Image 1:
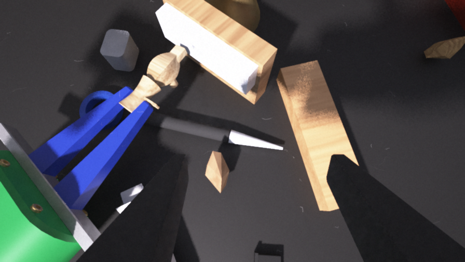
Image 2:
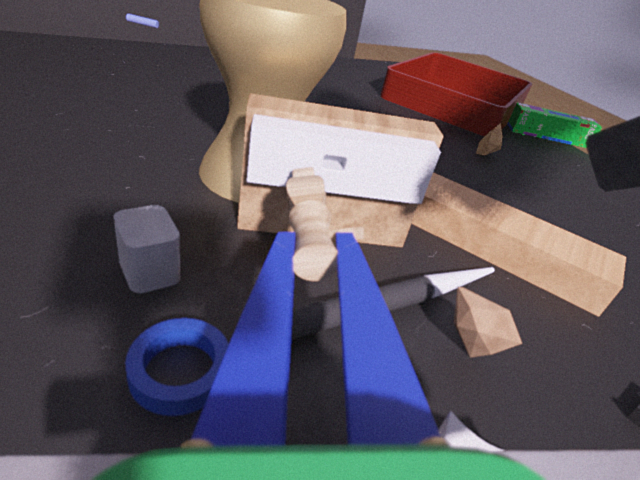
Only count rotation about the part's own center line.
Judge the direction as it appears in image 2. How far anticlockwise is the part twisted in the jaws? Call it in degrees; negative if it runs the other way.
5
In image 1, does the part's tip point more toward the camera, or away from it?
away
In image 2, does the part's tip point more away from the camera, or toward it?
away
